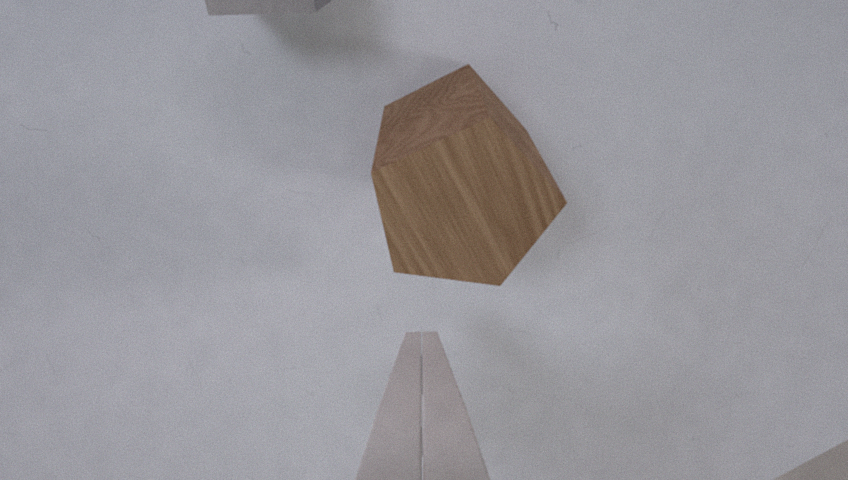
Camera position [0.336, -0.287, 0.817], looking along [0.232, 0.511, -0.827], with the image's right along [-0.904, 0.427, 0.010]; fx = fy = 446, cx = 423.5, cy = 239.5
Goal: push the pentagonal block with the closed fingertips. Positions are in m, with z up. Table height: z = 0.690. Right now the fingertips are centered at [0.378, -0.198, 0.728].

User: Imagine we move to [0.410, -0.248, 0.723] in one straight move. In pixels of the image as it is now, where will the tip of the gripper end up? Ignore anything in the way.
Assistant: [224, 251]

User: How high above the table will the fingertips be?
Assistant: 0.033 m

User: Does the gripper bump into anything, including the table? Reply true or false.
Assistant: false

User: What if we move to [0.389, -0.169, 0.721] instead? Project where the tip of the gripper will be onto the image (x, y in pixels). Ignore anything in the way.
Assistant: [429, 396]

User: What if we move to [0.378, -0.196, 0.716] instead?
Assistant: [424, 325]

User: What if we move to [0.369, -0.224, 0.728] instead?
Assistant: [409, 275]

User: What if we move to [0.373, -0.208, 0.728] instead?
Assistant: [422, 321]

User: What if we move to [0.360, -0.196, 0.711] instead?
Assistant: [477, 296]

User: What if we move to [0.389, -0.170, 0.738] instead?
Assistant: [427, 441]
